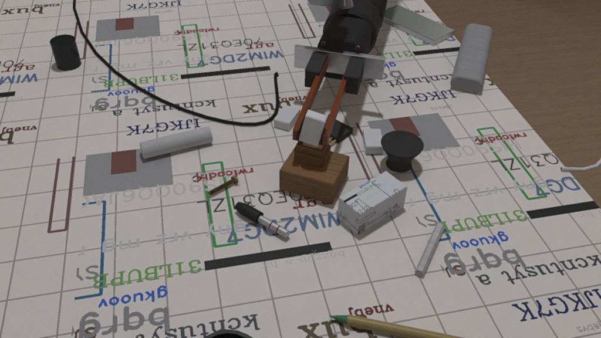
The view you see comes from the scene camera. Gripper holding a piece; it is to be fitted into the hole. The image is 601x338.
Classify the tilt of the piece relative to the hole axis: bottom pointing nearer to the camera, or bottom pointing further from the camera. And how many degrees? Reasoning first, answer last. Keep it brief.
Bottom at (309, 140)
20 mm back along its center line: (314, 123)
If it were straight, that would be at (309, 121)
The difference has a component of 0.7 px nearer to the camera
At about 0.72 px/mm, that's 0.7 / 0.72 = 1.0 mm
Its rear end leans asin(1.0 / 20) = 3° that way, so its bottom points further from the camera
=> further, 3°

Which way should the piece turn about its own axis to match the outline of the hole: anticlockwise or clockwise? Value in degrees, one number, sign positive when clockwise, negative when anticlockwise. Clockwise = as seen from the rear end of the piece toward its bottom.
8

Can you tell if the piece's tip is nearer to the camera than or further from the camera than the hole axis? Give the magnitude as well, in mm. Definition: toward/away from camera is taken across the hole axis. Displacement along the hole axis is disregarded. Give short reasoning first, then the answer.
Bottom at (309, 140), hole at (312, 142)
Gap along the axis ≈ 4.1 mm
Pushed straight in, it lands at (309, 144)
Its miss has a component of 2.2 px nearer to the camera
Scale that way ≈ 0.73 px/mm
Offset = 2.2 / 0.73 = 3.0 mm
=> nearer, 3.0 mm

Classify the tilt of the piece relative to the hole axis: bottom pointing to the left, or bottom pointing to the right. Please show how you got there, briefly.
Bottom at (309, 140)
20 mm back along its center line: (314, 123)
If it were straight, that would be at (309, 121)
The difference has a component of 4.6 px to the right
At about 1.21 px/mm, that's 4.6 / 1.21 = 3.8 mm
Its rear end leans asin(3.8 / 20) = 11° that way, so its bottom points to the left
=> left
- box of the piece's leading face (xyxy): [299, 135, 318, 146]
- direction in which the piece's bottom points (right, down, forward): [-0.21, 0.70, 0.68]
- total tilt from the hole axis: 11°
